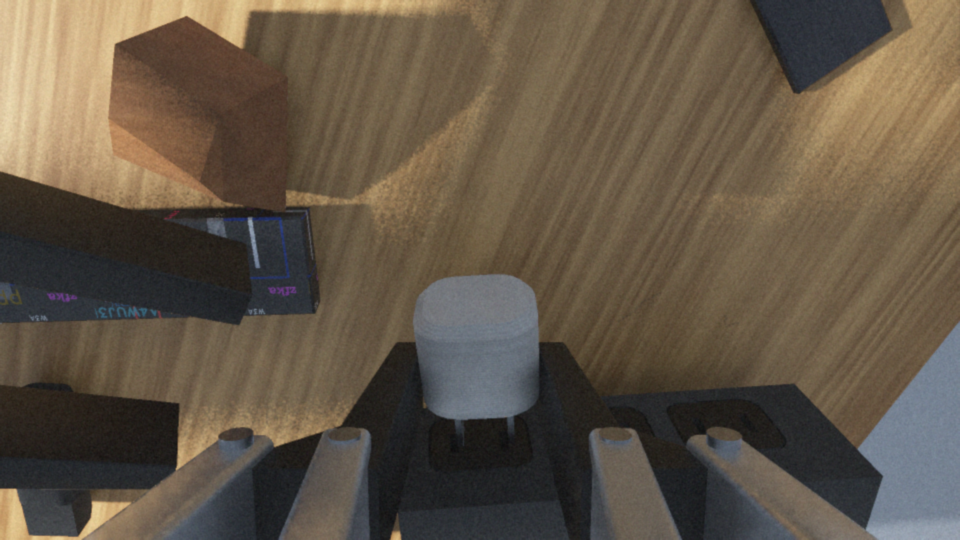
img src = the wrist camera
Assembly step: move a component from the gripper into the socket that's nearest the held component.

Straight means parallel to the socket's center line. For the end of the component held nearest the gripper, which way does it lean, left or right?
left
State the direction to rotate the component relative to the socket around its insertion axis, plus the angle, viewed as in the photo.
counterclockwise, 4.1°
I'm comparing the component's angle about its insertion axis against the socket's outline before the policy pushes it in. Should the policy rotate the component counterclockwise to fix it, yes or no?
Yes.
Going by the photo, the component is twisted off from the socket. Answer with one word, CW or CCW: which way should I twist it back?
CCW
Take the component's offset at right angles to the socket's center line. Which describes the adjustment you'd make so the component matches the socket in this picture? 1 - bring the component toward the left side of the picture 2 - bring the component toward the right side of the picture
1
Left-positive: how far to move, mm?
2 mm
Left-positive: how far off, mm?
-2 mm
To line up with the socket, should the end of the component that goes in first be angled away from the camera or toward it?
toward
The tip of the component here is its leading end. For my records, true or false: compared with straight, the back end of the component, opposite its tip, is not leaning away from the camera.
True
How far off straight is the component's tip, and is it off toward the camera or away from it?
4.7°, away from the camera
